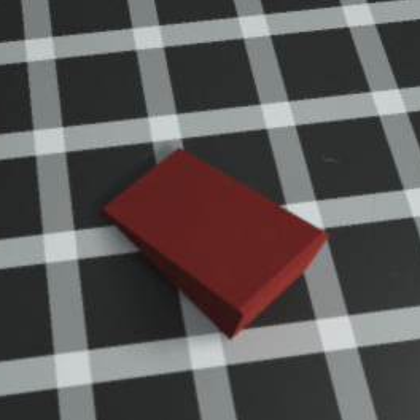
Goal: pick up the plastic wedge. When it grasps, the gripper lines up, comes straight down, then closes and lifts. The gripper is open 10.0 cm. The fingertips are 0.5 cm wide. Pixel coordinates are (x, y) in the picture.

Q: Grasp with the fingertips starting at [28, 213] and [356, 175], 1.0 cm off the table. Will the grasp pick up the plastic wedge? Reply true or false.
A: false
